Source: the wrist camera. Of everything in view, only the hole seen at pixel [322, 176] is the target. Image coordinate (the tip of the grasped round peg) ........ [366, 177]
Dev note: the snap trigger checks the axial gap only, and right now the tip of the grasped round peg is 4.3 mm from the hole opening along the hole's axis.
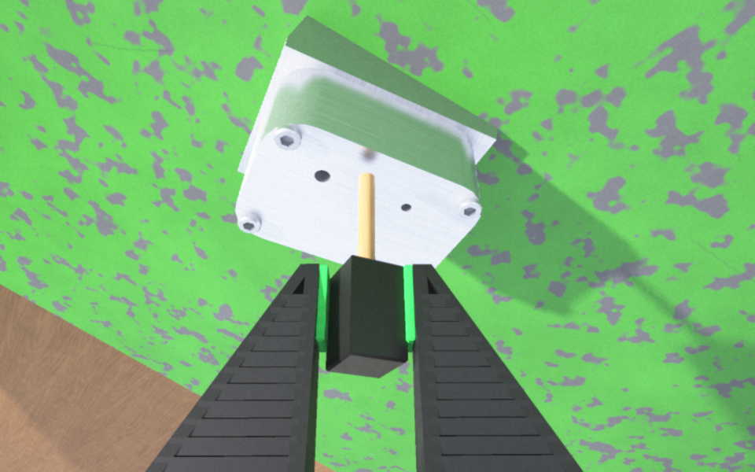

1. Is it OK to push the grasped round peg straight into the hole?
Not yet. Swing the grasped round peg's back end 4 deg to the left and 10 deg nearer to the camera, pivoting on its tip. Shift the grasped round peg 11.3 mm to the left and 5.2 mm further from the camera. Then push it straight in.

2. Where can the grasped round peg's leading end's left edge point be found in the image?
[358, 177]

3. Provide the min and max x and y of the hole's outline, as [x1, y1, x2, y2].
[314, 170, 330, 182]

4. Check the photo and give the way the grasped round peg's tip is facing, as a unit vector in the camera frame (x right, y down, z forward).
[-0.01, -0.86, 0.52]

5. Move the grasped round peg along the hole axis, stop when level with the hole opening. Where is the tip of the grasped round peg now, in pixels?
[367, 166]
